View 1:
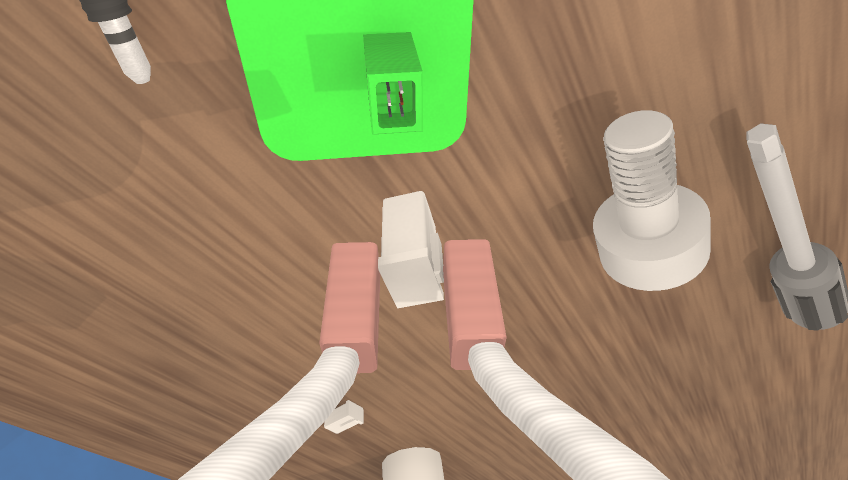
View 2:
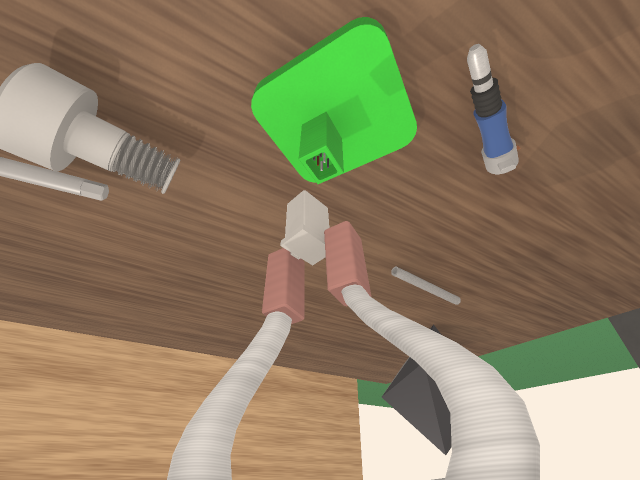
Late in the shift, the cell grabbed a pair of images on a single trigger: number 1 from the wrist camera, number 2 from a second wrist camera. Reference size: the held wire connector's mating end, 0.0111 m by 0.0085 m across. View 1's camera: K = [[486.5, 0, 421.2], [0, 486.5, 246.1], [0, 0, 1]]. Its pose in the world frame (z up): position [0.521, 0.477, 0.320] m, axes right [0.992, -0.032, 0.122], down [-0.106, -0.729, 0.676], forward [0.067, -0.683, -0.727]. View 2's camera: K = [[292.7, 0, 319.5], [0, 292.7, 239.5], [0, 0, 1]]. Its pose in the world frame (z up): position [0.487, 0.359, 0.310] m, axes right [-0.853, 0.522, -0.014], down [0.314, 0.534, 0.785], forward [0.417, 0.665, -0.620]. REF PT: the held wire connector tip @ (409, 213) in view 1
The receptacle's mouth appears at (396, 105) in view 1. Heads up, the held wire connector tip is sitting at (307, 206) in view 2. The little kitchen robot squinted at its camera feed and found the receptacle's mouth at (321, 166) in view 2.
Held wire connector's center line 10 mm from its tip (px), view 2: (307, 227)
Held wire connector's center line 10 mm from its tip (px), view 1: (410, 249)
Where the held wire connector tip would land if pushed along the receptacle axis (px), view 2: (310, 150)
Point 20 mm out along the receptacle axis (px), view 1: (404, 149)
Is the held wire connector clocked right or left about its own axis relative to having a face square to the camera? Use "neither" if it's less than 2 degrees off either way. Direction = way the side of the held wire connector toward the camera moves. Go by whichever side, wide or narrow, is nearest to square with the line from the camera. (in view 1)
Left
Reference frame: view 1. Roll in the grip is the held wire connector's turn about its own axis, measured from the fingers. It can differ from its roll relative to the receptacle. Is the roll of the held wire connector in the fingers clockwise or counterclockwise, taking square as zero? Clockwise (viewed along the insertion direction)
Counterclockwise
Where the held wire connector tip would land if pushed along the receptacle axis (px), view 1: (397, 137)
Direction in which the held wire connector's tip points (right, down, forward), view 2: [-0.03, -0.72, 0.69]
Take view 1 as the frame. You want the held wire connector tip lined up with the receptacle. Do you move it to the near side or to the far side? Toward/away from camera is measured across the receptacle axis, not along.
Near side
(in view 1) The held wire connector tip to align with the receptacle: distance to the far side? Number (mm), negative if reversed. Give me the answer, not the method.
-9
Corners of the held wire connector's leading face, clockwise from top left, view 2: (286, 204), (304, 188), (328, 208), (310, 221)
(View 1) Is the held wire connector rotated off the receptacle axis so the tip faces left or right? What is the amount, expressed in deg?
5 degrees right
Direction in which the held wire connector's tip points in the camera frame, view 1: [-0.03, -0.72, 0.69]
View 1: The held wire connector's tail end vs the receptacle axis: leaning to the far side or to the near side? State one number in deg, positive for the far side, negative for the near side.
3
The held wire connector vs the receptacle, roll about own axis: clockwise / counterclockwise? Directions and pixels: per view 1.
Counterclockwise
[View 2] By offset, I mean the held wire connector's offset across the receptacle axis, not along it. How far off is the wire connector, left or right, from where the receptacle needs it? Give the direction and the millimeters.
5 mm left
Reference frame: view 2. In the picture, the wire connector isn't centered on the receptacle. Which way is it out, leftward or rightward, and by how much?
Leftward, 5 mm
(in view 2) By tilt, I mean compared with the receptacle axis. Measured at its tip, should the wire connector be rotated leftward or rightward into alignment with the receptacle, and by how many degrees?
Rightward, 3°
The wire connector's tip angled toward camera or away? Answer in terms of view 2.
away
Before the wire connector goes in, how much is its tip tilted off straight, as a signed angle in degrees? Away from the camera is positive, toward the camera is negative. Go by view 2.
+6°
